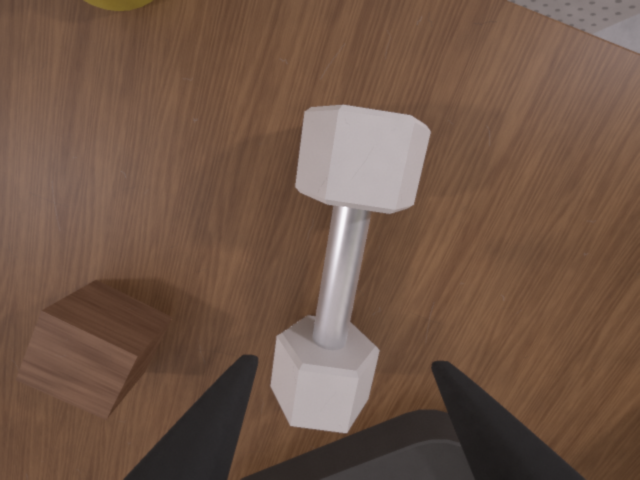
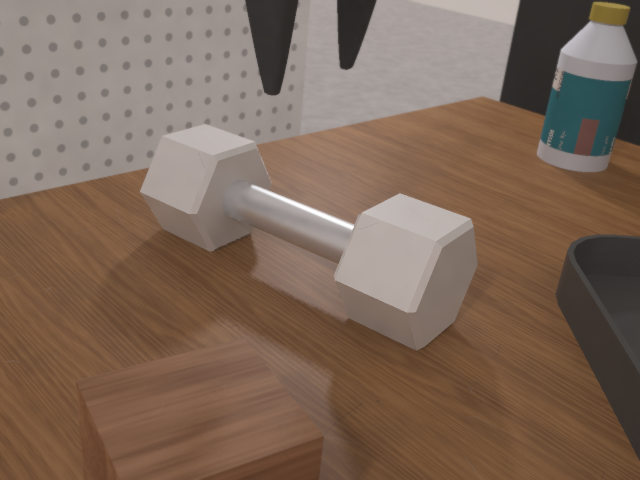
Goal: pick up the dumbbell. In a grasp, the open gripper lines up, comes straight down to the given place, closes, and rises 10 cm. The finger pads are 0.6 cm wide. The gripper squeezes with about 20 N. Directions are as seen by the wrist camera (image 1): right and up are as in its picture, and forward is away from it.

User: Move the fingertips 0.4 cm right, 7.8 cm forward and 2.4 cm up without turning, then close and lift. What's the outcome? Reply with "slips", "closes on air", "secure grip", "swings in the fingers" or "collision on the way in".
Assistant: slips

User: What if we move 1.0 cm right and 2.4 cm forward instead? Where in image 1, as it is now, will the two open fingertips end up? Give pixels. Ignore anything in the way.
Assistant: (289, 340) and (434, 345)

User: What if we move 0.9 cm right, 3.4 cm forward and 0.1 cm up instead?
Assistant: (290, 333) and (426, 337)

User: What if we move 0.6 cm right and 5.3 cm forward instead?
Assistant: (288, 324) and (409, 328)

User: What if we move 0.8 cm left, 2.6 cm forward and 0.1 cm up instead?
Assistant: (251, 337) and (394, 341)

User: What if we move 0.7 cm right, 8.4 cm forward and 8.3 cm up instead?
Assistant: (293, 187) and (396, 190)

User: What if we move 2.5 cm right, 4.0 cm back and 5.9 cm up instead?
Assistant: (322, 198) and (578, 205)

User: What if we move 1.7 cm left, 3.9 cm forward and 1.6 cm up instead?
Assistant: (240, 301) and (371, 305)

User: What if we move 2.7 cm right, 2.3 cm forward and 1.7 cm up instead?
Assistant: (324, 304) and (471, 309)
